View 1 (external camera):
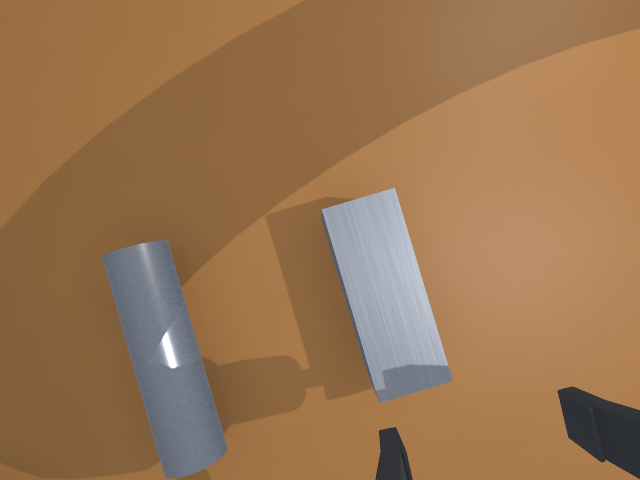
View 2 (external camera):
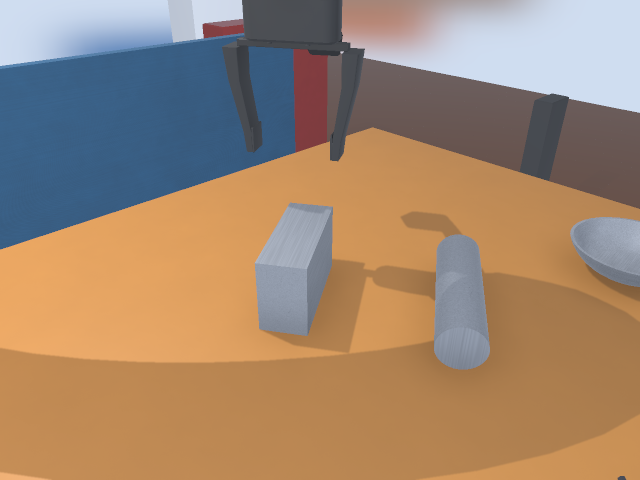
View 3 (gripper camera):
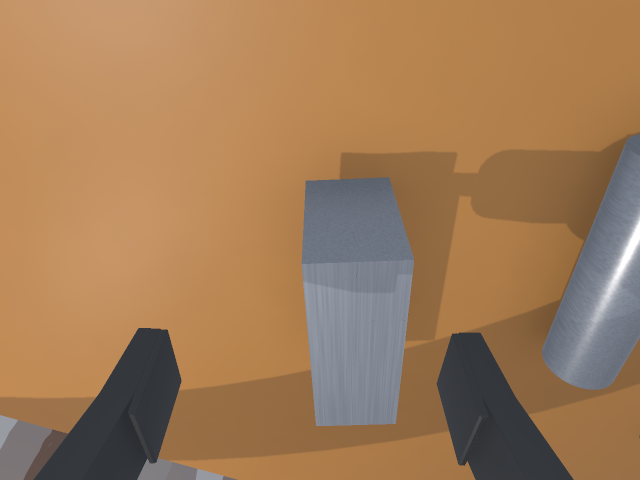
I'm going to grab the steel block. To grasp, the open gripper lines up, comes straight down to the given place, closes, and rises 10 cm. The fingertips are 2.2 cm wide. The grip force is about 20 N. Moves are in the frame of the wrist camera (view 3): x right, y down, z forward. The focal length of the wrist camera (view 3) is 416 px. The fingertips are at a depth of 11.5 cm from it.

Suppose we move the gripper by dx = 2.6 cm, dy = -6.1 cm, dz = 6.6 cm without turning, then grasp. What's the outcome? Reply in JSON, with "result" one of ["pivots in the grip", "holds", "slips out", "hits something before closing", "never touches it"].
{"result": "never touches it"}

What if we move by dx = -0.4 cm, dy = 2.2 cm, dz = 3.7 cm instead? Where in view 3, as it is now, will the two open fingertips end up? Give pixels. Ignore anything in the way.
(201, 387) and (403, 389)

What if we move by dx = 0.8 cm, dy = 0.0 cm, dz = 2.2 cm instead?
(222, 336) and (446, 339)

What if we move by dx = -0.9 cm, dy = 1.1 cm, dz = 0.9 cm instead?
(157, 384) and (405, 387)

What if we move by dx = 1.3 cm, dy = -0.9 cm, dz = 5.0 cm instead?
(253, 297) and (439, 300)

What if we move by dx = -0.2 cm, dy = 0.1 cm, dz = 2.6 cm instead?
(197, 337) and (415, 340)

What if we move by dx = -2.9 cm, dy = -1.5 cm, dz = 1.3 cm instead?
(93, 294) and (335, 298)

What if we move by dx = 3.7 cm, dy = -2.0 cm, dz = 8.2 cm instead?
(313, 265) and (469, 268)

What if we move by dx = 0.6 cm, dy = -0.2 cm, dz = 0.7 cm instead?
(205, 343) and (456, 346)
